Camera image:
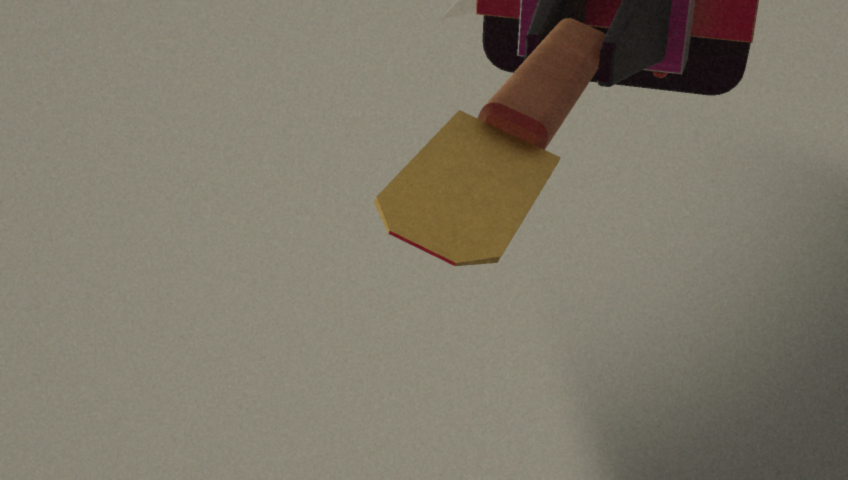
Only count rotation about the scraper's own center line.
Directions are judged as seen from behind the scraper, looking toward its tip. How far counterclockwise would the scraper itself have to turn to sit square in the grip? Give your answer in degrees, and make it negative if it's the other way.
-19
